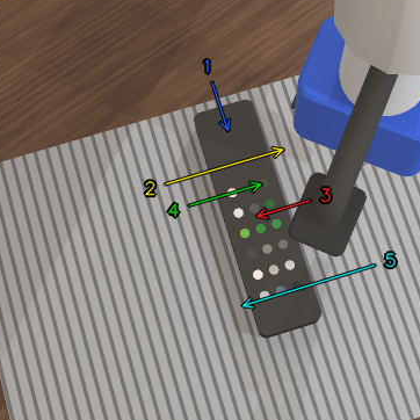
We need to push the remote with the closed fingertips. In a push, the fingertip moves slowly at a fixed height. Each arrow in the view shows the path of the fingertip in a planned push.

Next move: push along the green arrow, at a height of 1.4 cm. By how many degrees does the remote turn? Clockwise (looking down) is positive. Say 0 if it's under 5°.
25
